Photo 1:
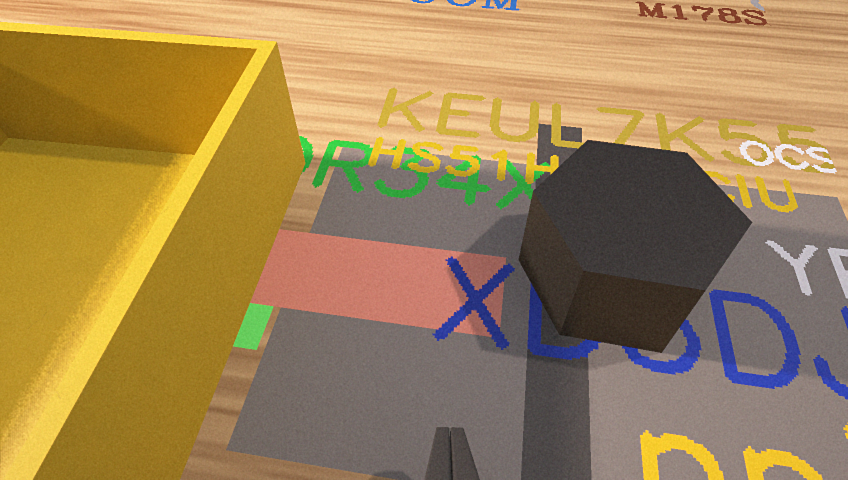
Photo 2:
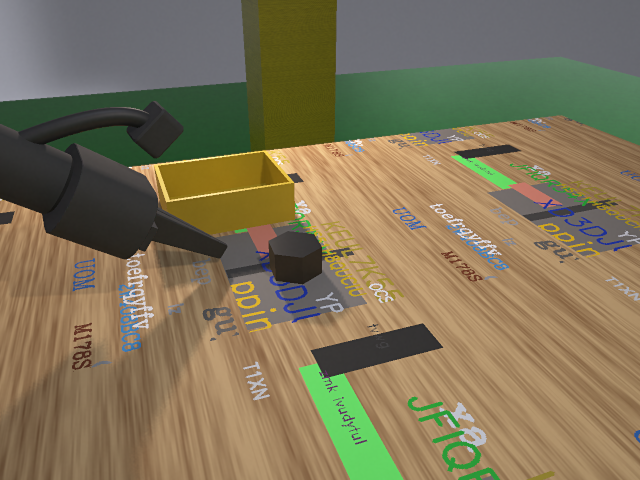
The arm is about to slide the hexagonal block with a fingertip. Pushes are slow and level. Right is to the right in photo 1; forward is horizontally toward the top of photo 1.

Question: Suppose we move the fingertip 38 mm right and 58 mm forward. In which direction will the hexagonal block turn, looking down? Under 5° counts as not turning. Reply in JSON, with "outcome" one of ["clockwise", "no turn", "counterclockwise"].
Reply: {"outcome": "clockwise"}

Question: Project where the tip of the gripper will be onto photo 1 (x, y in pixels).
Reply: [586, 231]

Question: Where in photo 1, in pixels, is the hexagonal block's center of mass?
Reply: [623, 243]

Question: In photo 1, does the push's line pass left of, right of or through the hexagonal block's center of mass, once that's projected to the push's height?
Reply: Left of it

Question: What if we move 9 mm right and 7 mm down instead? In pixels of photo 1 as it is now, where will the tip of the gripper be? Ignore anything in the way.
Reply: [489, 467]

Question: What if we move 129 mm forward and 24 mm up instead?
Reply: [439, 8]
